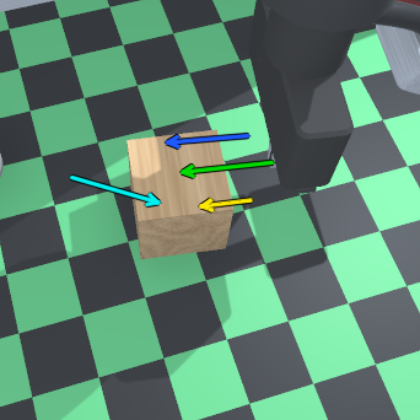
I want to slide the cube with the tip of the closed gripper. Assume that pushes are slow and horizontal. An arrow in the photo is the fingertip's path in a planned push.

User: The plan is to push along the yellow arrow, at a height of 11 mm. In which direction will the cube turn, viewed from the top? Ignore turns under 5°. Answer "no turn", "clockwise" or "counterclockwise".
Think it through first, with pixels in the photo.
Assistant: The push goes from (250, 200) to (201, 206).
In the photo, it goes mostly left.
The center of mass is at (177, 196). Projected to the push's height, it's at (177, 209).
The push's line passes through the center of mass.
Pushing left, through the center of mass, slides it with almost no turn.
Answer: no turn
